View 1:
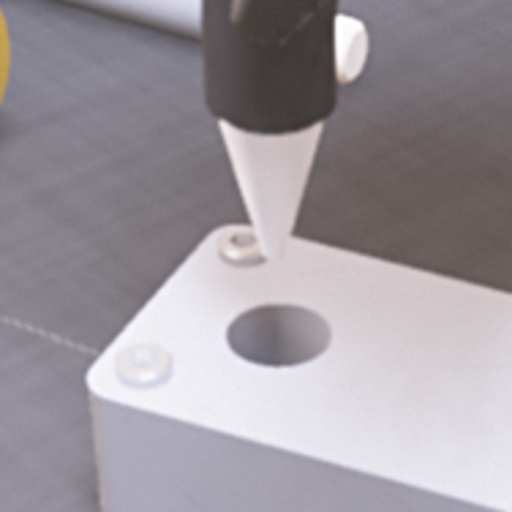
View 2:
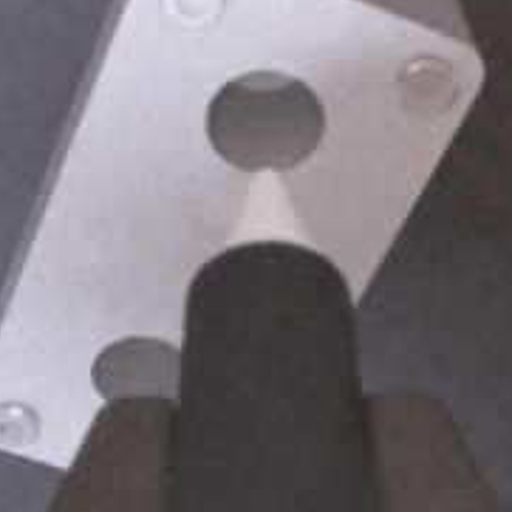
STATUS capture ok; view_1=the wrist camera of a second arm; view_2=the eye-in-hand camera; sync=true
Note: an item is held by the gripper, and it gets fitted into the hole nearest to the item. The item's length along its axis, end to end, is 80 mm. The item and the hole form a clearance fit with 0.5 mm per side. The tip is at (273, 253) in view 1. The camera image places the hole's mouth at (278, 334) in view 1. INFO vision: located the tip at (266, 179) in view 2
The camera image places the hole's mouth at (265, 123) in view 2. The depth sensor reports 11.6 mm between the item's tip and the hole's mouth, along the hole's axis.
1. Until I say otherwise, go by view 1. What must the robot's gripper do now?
It's lined up and straight, so push it straight in.

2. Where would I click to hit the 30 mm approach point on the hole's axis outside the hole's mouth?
(275, 112)

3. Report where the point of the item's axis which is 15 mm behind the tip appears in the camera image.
(271, 140)

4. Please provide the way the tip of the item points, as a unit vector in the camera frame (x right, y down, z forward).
[-0.10, 0.78, 0.62]

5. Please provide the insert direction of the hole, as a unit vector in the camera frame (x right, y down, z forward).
[-0.10, 0.78, 0.62]

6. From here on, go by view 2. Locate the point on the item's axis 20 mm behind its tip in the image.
(268, 307)

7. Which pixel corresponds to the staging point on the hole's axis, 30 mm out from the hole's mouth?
(270, 299)

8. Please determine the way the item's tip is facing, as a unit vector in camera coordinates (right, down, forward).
[-0.01, -0.53, 0.85]

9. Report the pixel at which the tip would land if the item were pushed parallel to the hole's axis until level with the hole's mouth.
(265, 119)

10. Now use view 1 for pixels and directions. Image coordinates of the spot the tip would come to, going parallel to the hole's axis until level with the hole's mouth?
(275, 334)

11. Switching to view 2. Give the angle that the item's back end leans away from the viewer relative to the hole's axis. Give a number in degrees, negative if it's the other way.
0
